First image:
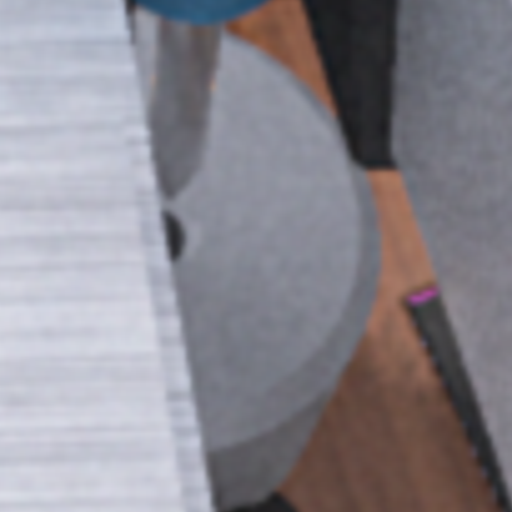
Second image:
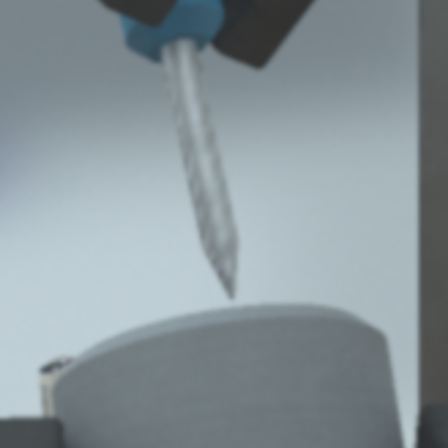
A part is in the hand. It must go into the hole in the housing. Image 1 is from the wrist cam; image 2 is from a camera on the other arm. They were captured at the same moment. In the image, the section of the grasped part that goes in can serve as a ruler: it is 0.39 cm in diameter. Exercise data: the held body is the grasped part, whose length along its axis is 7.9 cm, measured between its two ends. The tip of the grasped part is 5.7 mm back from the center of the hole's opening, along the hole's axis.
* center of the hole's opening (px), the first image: (154, 230)
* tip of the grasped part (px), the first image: (171, 196)
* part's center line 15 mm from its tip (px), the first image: (183, 77)
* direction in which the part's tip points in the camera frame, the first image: [0.04, 0.59, 0.81]
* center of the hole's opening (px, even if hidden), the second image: (235, 352)
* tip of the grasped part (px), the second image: (232, 298)
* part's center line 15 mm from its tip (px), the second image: (202, 159)
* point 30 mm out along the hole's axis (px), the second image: (196, 79)
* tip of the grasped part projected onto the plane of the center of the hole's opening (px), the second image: (240, 351)
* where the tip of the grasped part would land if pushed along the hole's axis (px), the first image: (158, 235)
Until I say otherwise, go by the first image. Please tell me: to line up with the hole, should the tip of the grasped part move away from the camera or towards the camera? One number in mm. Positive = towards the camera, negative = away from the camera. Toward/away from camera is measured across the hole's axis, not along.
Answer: -0.3
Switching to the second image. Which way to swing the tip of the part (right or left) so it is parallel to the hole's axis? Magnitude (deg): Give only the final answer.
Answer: 4.1° left
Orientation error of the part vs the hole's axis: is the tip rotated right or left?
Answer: right
